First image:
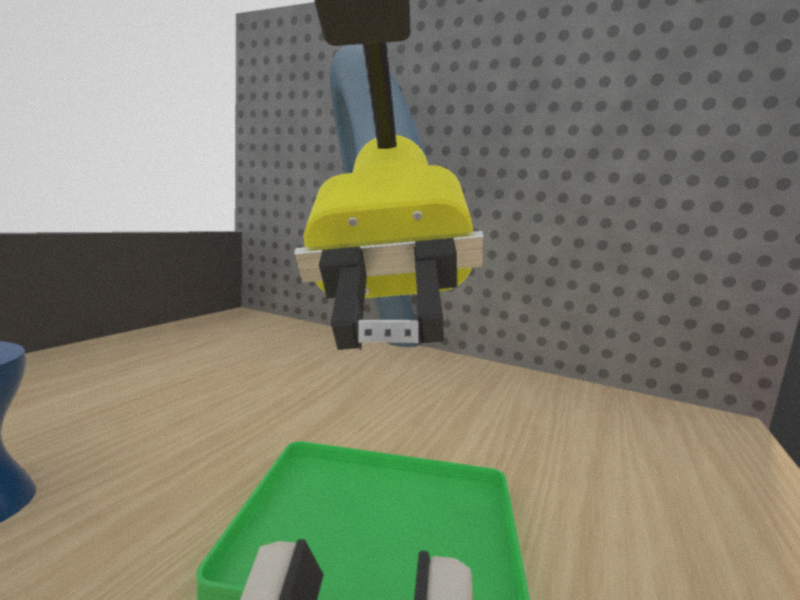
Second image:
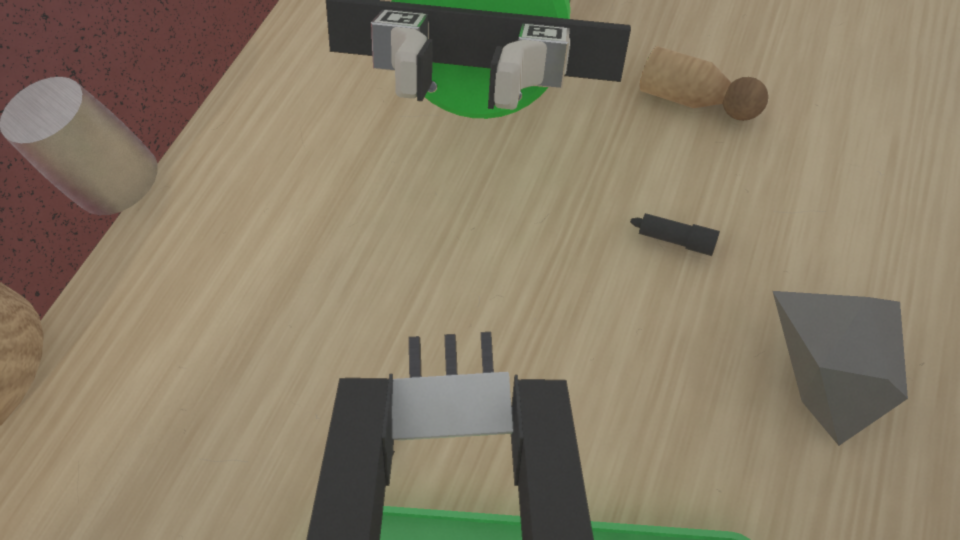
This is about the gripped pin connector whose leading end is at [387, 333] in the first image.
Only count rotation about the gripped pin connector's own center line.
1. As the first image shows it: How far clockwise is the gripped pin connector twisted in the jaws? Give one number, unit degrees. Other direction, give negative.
5.4
